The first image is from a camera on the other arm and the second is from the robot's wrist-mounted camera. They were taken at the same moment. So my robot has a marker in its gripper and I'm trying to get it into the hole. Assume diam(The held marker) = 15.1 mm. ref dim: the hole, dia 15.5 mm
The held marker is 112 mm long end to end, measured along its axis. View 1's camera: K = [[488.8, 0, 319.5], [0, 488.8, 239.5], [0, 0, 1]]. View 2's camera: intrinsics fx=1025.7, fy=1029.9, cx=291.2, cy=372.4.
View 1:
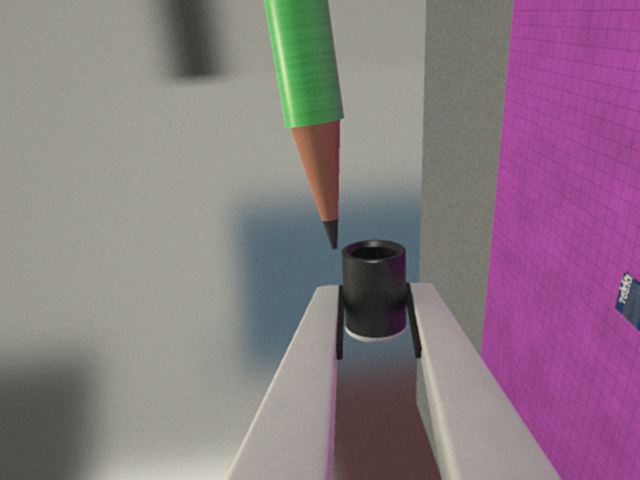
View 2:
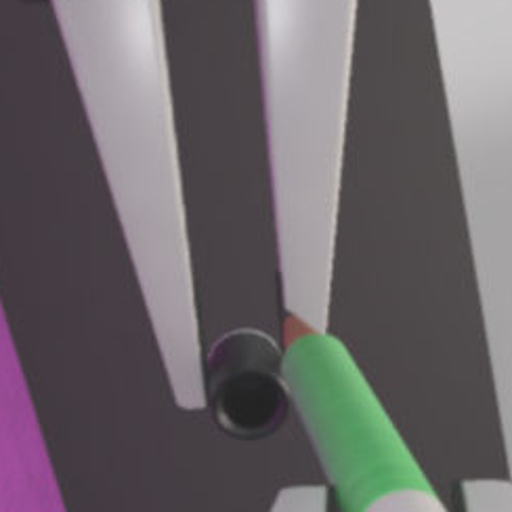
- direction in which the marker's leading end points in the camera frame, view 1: [0.16, 0.94, 0.29]
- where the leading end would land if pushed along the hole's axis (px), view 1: (337, 286)
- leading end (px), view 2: (286, 312)
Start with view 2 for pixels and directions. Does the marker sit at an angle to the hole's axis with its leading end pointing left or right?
left
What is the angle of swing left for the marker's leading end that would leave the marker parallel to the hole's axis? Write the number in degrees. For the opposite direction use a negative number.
-5.1
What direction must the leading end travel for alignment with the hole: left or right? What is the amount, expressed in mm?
left, 14 mm
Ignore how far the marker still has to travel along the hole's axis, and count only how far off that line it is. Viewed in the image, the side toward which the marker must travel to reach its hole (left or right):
Left
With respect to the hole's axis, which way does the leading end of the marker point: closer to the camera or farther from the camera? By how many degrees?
closer, 1.5 degrees
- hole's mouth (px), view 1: (373, 249)
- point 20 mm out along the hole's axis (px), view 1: (371, 191)
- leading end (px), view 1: (334, 248)
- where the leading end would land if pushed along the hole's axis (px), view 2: (282, 296)
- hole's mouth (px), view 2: (250, 405)
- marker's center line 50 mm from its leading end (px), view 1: (305, 57)
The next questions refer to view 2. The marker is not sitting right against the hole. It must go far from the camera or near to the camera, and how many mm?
Far from the camera, by 29 mm.
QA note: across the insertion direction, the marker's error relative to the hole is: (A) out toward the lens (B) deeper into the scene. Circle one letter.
A
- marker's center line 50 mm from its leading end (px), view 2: (330, 395)
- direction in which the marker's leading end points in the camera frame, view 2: [-0.19, -0.40, 0.90]
